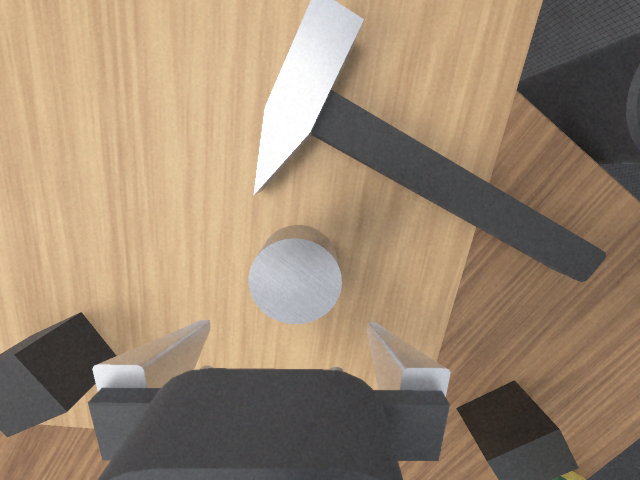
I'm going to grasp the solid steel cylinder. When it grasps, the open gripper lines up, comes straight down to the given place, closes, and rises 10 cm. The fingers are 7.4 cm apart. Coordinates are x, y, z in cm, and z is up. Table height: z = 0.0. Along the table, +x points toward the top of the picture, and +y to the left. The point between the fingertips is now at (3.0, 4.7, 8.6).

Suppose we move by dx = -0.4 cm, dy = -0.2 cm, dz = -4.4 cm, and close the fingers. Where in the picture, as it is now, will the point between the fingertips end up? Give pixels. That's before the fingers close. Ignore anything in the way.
(298, 291)

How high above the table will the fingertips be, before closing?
4.2 cm

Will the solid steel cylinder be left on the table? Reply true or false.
true

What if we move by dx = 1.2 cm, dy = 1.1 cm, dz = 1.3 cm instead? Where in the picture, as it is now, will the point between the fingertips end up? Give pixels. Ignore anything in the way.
(258, 318)

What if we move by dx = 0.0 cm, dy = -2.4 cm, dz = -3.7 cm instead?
(334, 290)

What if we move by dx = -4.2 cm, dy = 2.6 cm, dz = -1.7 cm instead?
(248, 373)

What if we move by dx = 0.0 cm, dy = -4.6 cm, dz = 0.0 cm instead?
(385, 324)

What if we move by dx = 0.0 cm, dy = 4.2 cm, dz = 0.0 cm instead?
(200, 326)

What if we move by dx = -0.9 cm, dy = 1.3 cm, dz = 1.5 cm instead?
(257, 364)

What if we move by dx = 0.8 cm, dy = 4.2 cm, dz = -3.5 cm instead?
(223, 279)

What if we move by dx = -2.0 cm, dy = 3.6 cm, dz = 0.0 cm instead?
(216, 362)
